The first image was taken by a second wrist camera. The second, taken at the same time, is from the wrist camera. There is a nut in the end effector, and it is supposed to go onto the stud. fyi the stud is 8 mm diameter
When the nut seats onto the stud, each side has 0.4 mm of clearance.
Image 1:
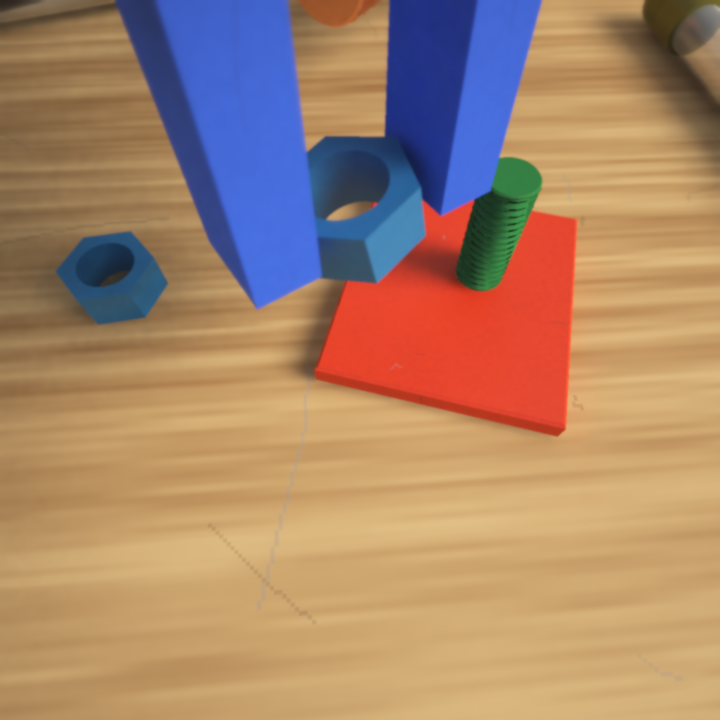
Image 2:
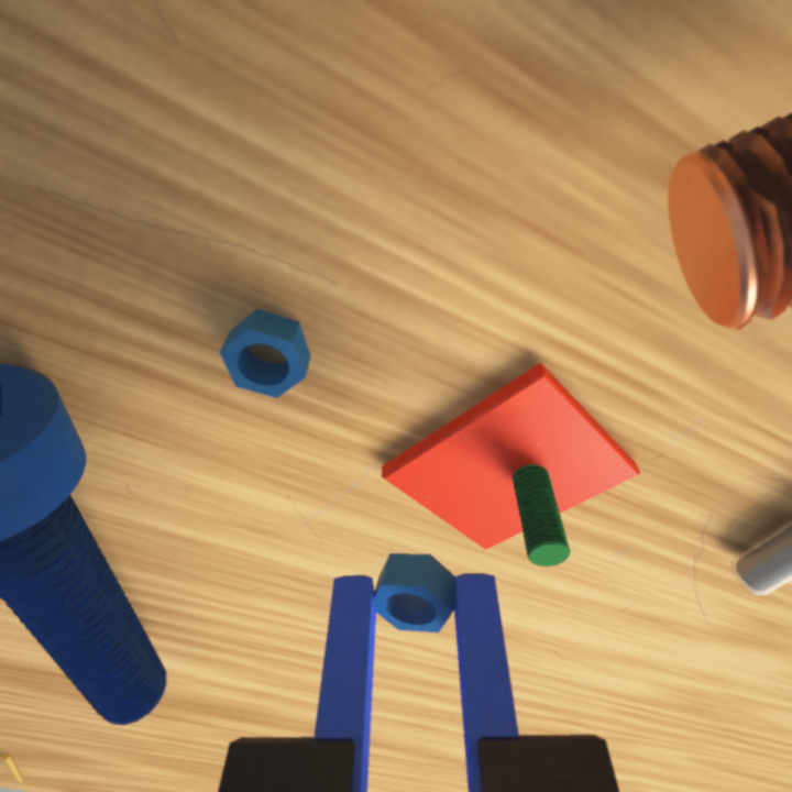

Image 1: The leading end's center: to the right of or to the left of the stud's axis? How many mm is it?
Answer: Left, 16.3 mm
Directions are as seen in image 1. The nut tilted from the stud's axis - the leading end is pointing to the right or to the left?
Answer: Right
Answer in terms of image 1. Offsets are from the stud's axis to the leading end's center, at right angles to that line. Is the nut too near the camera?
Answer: Yes
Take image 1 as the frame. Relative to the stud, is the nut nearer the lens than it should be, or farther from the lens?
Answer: Nearer
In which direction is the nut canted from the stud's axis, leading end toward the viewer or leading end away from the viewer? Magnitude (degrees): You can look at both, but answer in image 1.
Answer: Away, 5°
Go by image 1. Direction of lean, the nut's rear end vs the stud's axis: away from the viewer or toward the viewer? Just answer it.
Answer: Toward
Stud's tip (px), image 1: [513, 175]
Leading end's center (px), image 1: [358, 233]
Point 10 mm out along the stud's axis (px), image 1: [539, 100]
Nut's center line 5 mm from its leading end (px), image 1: [347, 198]
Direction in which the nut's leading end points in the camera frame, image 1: [0.18, 0.43, 0.88]
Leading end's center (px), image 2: [417, 576]
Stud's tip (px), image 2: [549, 555]
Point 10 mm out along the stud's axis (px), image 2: [561, 607]
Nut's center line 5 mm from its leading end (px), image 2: [412, 600]
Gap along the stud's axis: 3.7 mm
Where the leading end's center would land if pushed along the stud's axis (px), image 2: [417, 557]
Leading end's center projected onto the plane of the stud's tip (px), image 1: [357, 256]
